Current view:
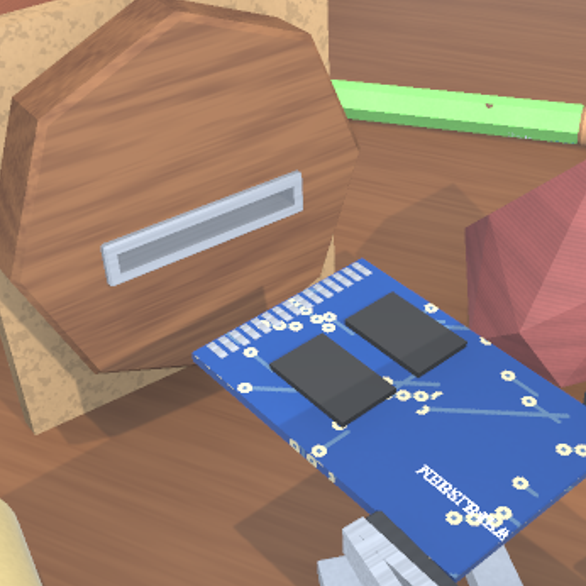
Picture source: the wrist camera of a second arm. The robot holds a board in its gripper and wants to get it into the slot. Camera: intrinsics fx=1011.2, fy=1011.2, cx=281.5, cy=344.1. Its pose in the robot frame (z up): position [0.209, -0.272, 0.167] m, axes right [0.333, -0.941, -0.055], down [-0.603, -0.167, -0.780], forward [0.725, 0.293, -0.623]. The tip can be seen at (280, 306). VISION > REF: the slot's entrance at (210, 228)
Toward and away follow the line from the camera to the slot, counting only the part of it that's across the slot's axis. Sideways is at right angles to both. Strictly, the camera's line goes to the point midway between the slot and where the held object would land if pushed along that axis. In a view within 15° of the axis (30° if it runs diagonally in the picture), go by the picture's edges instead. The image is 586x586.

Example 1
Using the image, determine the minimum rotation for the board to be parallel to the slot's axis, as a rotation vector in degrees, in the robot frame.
[-3, 3, -6]
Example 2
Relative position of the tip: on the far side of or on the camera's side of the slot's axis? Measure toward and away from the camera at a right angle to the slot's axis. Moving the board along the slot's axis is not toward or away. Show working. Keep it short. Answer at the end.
Tip at (280, 306), slot at (210, 228)
Gap along the axis ≈ 30.0 mm
Pushed straight in, it lands at (182, 222)
Its miss has a component of 25.1 px towards the camera
Scale that way ≈ 4.52 px/mm
Offset = 25.1 / 4.52 = 5.6 mm
Final answer: Camera's side
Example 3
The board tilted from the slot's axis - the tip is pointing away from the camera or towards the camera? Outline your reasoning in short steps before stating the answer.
Tip at (280, 306)
50 mm back along its center line: (547, 506)
If it were straight, that would be at (519, 508)
The difference has a component of 23.6 px away from the camera
At about 3.81 px/mm, that's 23.6 / 3.81 = 6.2 mm
Its tail end leans asin(6.2 / 50) = 7° that way, so its tip points towards the camera
Final answer: Towards
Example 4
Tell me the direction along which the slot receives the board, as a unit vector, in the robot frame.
[0.60, 0.80, 0.00]
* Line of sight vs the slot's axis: 41 deg
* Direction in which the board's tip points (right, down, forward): [-0.64, -0.51, 0.57]
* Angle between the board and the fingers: 8 deg
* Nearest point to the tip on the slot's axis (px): (309, 310)
